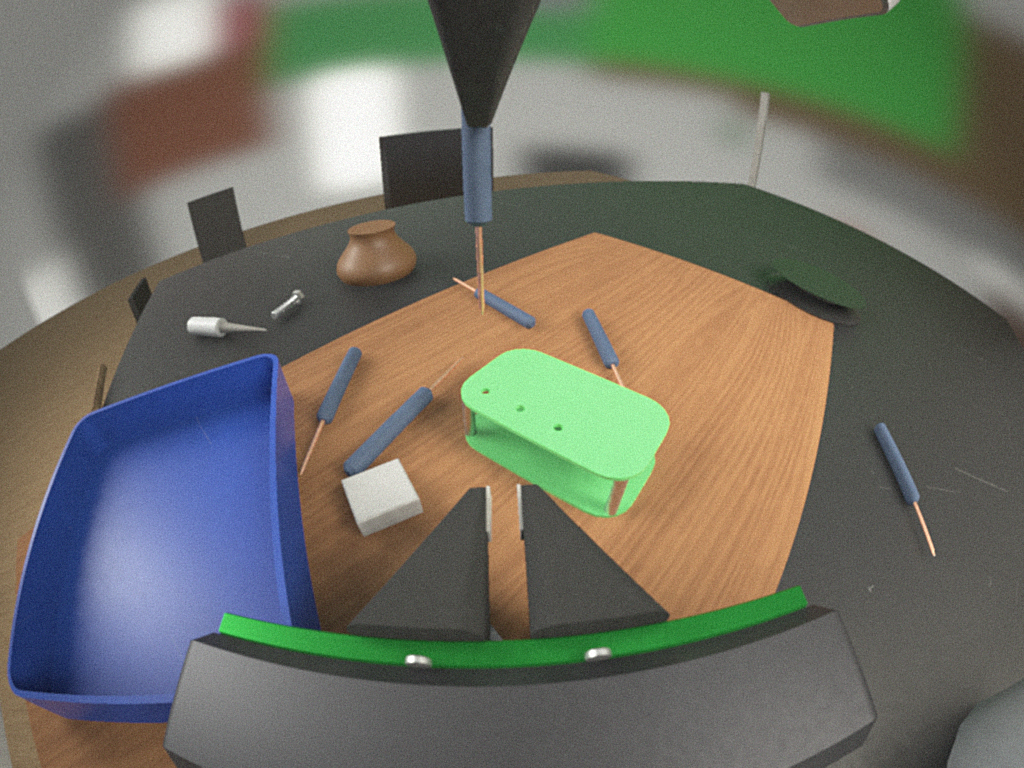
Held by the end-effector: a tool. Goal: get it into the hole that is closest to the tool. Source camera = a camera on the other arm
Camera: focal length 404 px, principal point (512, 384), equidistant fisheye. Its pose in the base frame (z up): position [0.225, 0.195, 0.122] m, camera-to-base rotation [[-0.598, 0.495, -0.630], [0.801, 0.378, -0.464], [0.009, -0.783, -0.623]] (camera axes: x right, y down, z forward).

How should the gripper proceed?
It's lined up and straight, so push it straight in.
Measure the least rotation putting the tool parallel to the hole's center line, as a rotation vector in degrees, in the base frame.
[0, 0, 0]
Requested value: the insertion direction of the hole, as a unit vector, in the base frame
[0.00, 0.00, -1.00]
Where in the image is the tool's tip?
(481, 314)
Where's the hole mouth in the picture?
(485, 391)
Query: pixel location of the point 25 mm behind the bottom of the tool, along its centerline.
(479, 244)
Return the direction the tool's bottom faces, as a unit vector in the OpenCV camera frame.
[0.00, 0.78, 0.62]
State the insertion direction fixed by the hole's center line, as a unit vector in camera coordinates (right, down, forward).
[-0.01, 0.78, 0.62]
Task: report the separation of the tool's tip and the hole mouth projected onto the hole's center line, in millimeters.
33.2
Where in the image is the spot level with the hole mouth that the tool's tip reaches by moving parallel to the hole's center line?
(484, 391)
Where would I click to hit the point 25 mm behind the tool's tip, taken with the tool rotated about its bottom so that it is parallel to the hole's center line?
(479, 244)
